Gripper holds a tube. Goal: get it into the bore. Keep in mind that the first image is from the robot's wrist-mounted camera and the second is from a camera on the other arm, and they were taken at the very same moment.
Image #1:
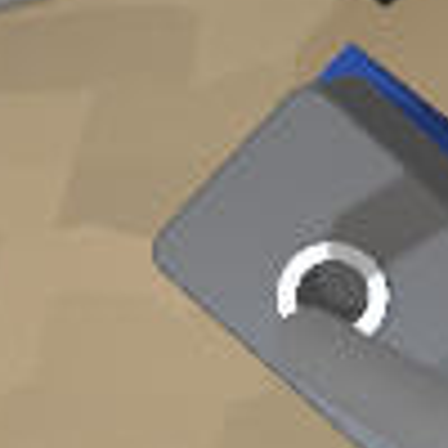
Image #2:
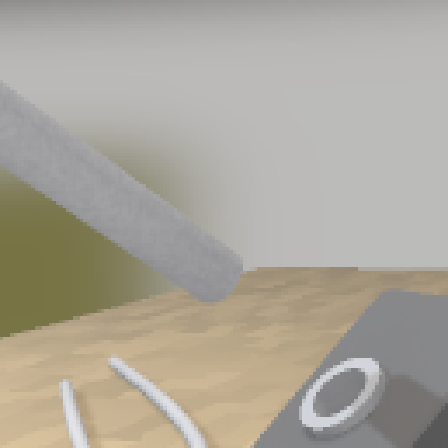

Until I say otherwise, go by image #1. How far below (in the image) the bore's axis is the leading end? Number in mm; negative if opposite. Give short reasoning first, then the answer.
Leading end at (308, 342), bore at (332, 296)
Gap along the axis ≈ 22.7 mm
Pushed straight in, it lands at (331, 314)
Its miss has a component of 18.2 px down in the image
Scale that way ≈ 8.85 px/mm
Offset = 18.2 / 8.85 = 2.1 mm
Answer: 2.1
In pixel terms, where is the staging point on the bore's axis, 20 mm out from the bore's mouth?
(312, 319)
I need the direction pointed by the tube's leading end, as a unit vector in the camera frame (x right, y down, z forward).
[-0.41, -0.06, 0.91]
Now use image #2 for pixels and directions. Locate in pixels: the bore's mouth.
(339, 392)
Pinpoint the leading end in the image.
(218, 277)
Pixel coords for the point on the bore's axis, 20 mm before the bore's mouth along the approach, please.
(245, 285)
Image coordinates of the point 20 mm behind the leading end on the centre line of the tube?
(108, 199)
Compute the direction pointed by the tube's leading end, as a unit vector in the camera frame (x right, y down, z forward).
[0.69, 0.42, 0.59]
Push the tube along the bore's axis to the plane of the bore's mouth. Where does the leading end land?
(325, 397)
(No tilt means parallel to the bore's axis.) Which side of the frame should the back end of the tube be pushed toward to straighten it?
Right
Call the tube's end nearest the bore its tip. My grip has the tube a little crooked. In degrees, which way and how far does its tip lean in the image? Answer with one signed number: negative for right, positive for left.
-10°
